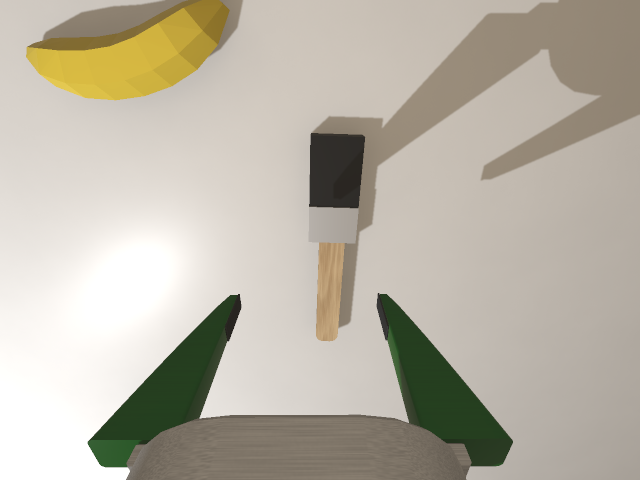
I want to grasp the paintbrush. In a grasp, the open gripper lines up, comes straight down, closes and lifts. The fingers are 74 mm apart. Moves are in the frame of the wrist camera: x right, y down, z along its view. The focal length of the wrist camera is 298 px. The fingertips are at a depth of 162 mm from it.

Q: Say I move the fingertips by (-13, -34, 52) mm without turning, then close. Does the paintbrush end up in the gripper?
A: No
